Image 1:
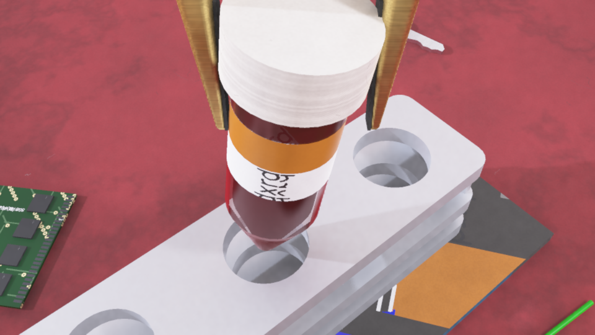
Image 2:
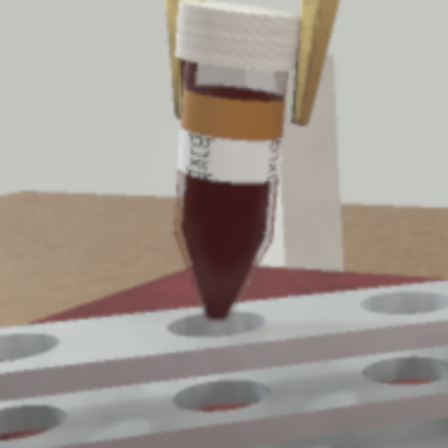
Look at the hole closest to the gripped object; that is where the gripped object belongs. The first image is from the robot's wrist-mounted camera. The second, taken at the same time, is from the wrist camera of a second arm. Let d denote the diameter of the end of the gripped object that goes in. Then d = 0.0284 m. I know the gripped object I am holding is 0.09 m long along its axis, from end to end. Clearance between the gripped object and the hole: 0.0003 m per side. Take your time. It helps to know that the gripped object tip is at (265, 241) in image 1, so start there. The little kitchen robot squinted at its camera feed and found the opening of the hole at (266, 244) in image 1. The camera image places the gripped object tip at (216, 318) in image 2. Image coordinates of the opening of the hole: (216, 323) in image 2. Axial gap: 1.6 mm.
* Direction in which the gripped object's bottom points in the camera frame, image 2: [-0.12, 0.96, 0.26]
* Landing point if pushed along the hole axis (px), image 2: (217, 323)
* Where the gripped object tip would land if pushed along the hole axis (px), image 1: (266, 244)
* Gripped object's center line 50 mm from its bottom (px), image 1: (282, 144)

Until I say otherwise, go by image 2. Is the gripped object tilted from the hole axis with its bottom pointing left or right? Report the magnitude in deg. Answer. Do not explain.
Left, 8 degrees

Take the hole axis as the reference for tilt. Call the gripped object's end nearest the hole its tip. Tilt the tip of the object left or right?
Right
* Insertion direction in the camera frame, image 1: [0.04, 0.62, 0.78]

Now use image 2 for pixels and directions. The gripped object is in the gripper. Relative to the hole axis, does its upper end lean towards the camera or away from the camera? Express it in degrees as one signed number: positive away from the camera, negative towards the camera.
-5

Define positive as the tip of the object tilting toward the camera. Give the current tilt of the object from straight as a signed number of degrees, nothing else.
-5
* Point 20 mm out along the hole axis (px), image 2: (212, 257)
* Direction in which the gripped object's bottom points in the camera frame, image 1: [-0.13, 0.61, 0.78]
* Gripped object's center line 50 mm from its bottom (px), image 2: (230, 151)
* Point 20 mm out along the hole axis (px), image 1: (260, 210)
